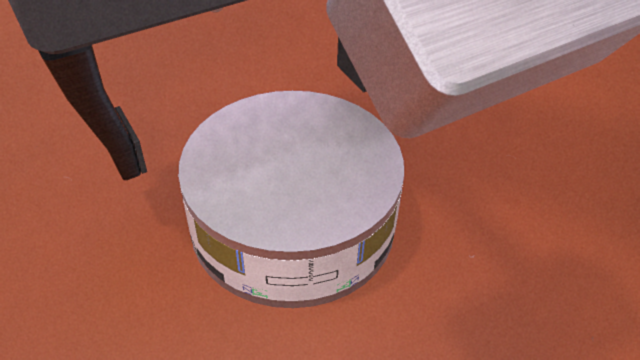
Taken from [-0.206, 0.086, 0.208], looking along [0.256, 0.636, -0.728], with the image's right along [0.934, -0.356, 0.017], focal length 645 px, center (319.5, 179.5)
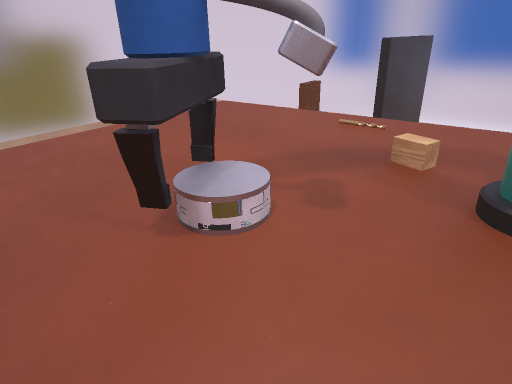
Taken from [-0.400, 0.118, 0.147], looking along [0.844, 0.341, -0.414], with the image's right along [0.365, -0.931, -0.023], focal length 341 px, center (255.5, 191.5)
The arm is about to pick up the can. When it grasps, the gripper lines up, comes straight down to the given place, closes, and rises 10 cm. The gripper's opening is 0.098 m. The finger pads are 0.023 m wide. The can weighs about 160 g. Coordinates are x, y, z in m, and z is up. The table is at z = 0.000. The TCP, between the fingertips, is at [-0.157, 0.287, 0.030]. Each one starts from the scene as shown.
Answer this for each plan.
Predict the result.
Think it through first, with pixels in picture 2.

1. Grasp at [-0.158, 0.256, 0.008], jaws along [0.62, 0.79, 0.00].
Open fingertips: [195, 188] and [240, 229]
Their height above the table: 0.008 m
Way in: clear.
The fingers overlap it by 0.027 m from their tips.
Width at the pads: 0.084 m
Once gripped, the pads press on it head-on.
Weight: about 160 g
Center of mass: [223, 194], 0.009 m horizontally from the middle of where it's gripped
The pads can hold that.
Answer: It's held firmly, and lifts cleanly.

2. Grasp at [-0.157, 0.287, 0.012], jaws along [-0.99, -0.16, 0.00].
Open fingertips: [161, 222] and [203, 177]
Their height above the table: 0.012 m
Way in: clear.
The fingers overlap it by 0.023 m from their tips.
They meet a corner or a slope.
That's too steep for friction to hold.
Answer: It slips out as the fingers close.

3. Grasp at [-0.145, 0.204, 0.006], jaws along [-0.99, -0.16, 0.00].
Open fingertips: [263, 240] and [281, 188]
Their height above the table: 0.006 m
Way in: clear.
The fingers overlap it by 0.029 m from their tips.
They only catch its edge, so the first finger pushes it aside.
Answer: A finger catches its edge, and pushes it aside.
